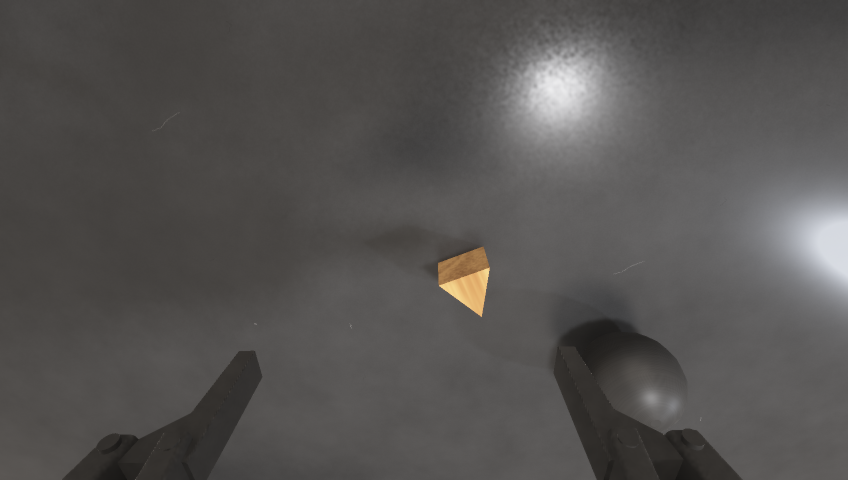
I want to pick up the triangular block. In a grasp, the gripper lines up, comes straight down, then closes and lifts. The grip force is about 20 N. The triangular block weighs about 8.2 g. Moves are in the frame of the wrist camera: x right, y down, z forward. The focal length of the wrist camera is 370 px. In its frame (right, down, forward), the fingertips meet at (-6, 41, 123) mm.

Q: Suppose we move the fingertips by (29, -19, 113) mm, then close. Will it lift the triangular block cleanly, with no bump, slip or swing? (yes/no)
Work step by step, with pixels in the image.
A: Open fingertips: (382, 276) and (538, 273)
Their height above the table: 10 mm
Way in: clear.
The fingers overlap it by 17 mm from their tips.
Width at the pads: 28 mm
Once gripped, the pads press on it head-on.
Weight: about 8.2 g
Center of mass: (467, 278), 4 mm horizontally from the middle of where it's gripped
The pads can hold that.
Answer: yes

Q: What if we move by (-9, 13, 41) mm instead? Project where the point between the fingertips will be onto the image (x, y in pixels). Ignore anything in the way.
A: (390, 360)

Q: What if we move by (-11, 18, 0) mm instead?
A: (372, 417)

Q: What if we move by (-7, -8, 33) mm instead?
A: (392, 317)
